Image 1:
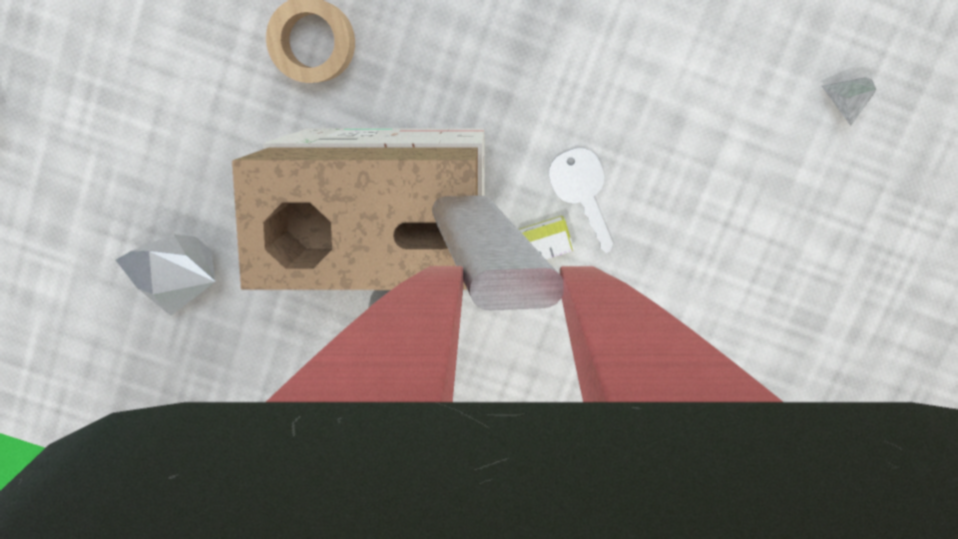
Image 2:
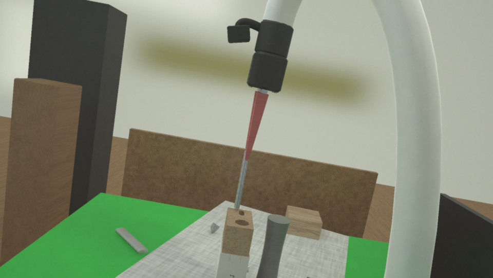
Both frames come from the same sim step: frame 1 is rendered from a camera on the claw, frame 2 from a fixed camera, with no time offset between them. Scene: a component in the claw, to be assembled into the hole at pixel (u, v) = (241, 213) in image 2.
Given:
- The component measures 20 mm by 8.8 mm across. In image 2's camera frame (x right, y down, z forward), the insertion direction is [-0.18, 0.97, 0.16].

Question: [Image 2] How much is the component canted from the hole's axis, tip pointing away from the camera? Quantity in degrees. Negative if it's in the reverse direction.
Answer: -8
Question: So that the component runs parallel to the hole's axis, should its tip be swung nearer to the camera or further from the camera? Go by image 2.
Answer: further
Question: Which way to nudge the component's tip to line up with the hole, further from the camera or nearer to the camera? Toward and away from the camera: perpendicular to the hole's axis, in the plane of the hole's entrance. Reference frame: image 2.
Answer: nearer
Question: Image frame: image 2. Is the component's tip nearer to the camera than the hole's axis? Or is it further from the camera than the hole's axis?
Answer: further
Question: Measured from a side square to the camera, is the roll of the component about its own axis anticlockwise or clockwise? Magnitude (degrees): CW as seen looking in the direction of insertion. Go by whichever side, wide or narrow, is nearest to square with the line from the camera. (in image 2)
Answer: Unclear from this view: probably between 8° clockwise and 33° anticlockwise. A closer look or another angle would help.
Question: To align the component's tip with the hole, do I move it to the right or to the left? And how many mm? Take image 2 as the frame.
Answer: 10 mm right
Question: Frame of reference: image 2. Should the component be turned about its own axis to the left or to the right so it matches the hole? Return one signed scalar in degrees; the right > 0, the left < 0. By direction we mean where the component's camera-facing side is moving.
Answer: 0
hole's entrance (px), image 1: (424, 235)
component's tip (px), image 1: (463, 209)
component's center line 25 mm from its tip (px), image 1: (473, 224)
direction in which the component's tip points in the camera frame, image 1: [-0.15, -0.24, 0.96]
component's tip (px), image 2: (236, 207)
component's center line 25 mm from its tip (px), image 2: (239, 193)
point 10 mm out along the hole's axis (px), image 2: (242, 207)
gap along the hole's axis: 4 mm
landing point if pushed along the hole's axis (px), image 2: (236, 209)
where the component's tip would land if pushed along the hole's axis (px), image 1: (463, 207)
